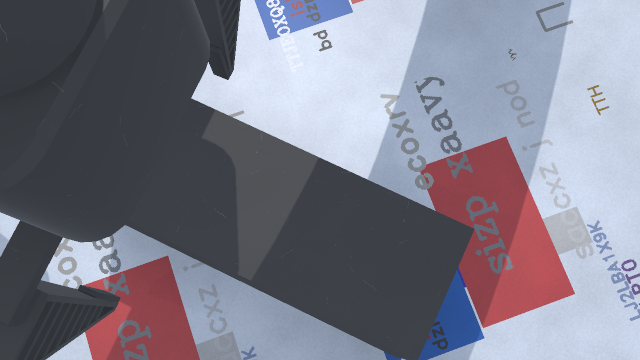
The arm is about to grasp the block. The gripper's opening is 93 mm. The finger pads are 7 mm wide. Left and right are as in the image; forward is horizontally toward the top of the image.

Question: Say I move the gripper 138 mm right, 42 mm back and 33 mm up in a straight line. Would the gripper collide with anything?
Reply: No
